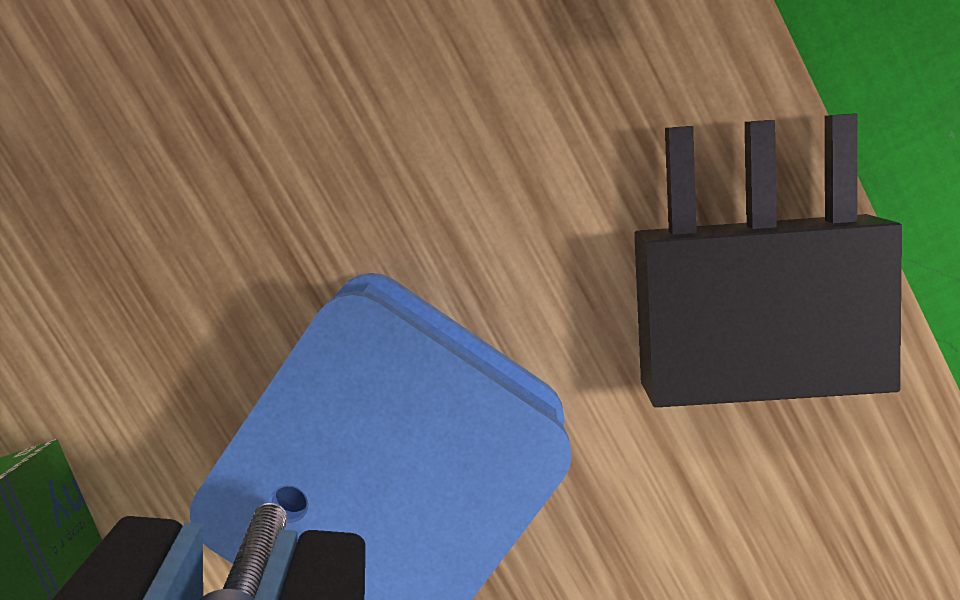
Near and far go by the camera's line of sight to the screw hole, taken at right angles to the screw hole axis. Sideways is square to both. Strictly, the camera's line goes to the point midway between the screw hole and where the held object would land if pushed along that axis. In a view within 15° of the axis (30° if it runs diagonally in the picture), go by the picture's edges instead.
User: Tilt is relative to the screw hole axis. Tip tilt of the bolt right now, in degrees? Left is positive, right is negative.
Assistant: +5°
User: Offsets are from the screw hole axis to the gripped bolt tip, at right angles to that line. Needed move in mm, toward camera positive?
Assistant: 1 mm
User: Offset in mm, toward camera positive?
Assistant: -1 mm
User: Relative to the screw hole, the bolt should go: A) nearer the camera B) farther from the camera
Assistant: A
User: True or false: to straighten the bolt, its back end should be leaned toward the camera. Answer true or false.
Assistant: true
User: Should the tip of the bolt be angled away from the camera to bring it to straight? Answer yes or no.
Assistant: yes
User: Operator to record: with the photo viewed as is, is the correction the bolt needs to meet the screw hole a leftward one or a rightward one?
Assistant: Rightward
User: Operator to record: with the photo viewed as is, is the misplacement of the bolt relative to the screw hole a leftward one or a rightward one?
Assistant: Leftward
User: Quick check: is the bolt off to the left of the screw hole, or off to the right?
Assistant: It's off to the left.
